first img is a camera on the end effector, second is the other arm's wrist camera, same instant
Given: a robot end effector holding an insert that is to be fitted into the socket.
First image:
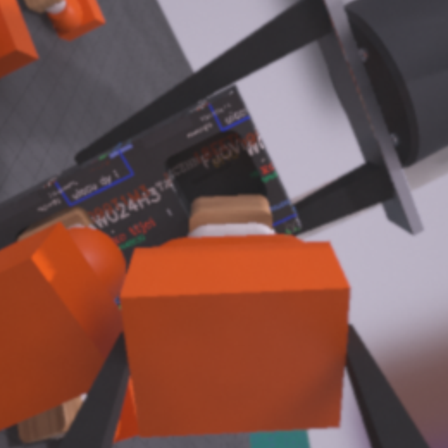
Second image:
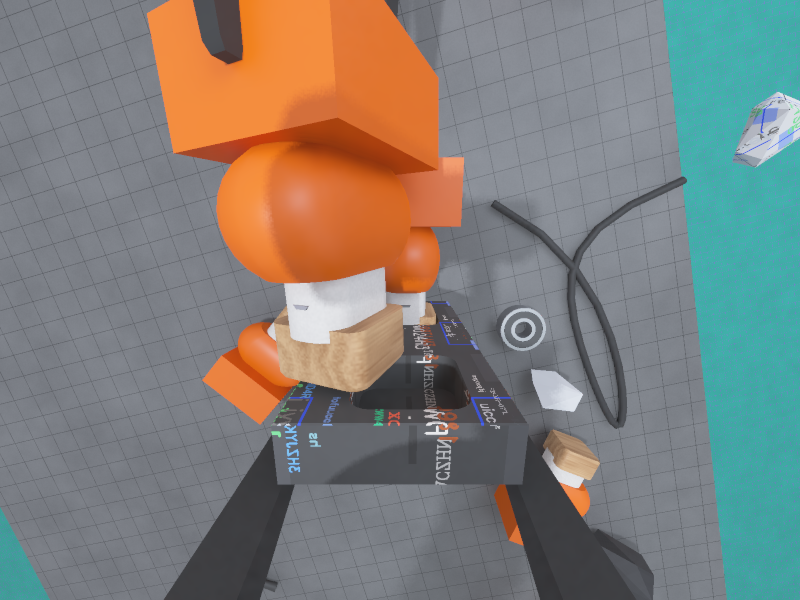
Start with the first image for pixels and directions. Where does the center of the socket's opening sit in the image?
(215,181)
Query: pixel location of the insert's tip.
(230,230)
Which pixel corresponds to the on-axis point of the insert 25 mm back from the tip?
(232,261)
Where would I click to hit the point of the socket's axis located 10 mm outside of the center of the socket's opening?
(215,190)
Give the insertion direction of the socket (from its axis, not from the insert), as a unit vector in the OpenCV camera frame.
[-0.03, -0.40, 0.91]
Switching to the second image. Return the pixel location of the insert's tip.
(346,363)
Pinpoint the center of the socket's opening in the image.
(408,377)
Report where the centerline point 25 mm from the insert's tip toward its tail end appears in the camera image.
(339,279)
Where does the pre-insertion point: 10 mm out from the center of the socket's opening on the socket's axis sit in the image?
(409,345)
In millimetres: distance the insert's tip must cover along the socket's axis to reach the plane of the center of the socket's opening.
3.1 mm
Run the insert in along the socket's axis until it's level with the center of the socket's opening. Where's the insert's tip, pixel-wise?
(346,372)
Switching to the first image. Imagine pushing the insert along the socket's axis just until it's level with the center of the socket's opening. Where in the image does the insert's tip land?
(230,227)
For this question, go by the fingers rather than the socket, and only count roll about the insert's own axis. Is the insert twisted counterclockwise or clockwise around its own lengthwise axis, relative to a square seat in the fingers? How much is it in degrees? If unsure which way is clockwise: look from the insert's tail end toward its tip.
0 degrees
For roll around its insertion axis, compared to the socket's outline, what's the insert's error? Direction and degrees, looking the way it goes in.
Clockwise 24°
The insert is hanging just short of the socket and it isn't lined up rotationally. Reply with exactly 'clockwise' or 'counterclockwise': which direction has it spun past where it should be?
clockwise
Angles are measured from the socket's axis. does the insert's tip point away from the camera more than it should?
no
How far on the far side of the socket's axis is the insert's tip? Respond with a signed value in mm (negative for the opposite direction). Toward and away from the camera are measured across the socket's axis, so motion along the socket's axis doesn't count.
17.8
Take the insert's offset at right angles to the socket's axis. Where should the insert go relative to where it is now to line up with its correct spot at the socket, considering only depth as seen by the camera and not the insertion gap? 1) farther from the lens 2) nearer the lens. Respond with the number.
2
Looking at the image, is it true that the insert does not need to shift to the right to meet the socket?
Yes
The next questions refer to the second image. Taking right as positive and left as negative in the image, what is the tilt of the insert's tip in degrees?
2°
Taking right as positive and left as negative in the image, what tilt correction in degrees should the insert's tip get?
-2°
